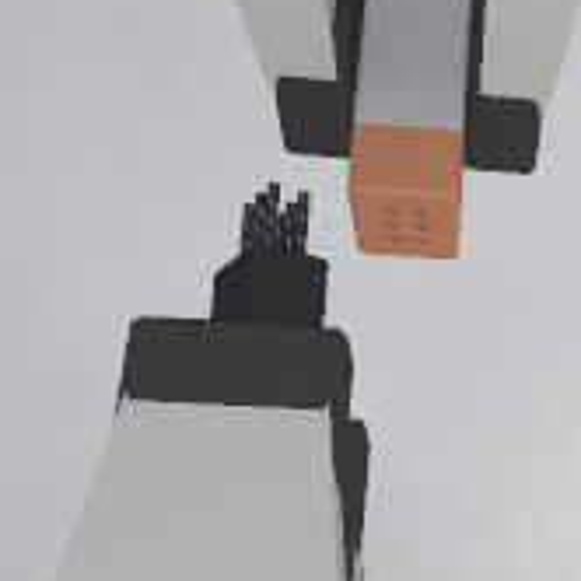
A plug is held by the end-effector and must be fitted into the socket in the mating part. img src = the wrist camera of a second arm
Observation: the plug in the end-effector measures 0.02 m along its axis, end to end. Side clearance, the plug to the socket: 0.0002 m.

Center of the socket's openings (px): [405, 227]
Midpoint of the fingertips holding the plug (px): [265, 387]
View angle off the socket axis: 61 degrees
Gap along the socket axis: 3.1 mm
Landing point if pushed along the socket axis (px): [280, 166]

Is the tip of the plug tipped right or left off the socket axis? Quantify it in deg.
Left, 1 degree

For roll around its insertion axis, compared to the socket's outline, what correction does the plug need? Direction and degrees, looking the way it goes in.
Counterclockwise 32°

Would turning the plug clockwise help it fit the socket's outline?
No.

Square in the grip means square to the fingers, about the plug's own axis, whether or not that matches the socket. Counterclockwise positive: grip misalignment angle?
-32°

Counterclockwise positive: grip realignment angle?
+32°

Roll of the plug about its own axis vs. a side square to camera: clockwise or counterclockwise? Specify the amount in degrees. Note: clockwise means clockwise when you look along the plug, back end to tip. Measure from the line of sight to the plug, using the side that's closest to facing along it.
Clockwise, 20 degrees

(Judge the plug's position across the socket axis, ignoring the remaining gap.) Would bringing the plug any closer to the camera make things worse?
Yes

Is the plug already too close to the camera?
Yes

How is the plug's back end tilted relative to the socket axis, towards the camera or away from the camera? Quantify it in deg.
Away, 6 degrees

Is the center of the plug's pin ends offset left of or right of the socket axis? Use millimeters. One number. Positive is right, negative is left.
-10.9

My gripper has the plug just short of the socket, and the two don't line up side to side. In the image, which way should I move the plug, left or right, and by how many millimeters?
Right, 10.9 mm
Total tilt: 6 degrees
